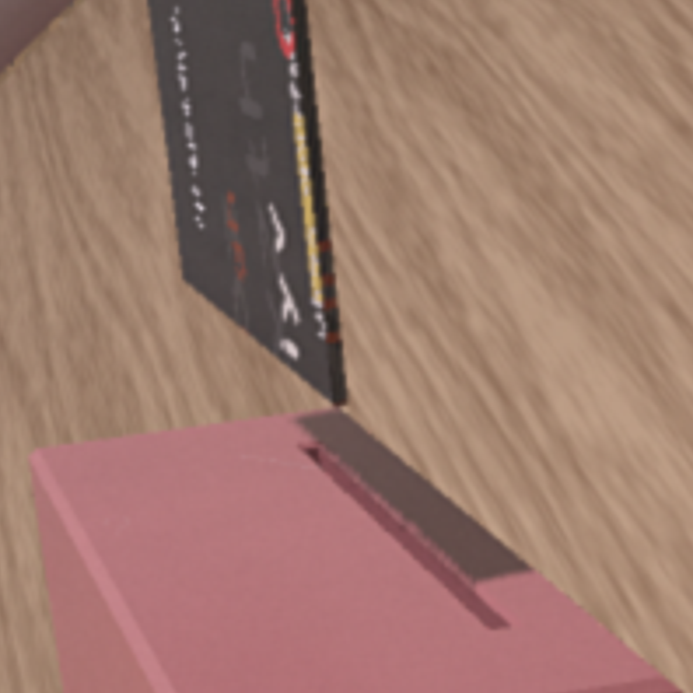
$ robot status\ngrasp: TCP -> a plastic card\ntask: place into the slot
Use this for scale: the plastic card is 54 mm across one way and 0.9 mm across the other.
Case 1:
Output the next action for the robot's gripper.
Shift the plastic card 0.0076 m right and 0.0068 m to the near side. Then push it straight in.
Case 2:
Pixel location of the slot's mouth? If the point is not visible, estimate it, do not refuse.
x=393, y=521
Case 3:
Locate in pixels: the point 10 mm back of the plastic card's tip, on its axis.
x=235, y=176
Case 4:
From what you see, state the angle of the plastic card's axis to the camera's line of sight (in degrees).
81
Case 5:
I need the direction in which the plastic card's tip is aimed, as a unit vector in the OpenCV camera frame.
[0.09, 0.92, 0.38]
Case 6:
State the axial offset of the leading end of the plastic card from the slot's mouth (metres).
0.0114
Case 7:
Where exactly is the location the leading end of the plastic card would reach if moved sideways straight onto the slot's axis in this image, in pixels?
x=375, y=341
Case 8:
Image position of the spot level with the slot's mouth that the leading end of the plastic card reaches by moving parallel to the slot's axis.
x=274, y=509
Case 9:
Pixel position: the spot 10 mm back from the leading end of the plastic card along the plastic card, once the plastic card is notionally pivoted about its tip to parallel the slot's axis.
x=236, y=176
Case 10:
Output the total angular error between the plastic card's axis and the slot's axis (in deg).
0
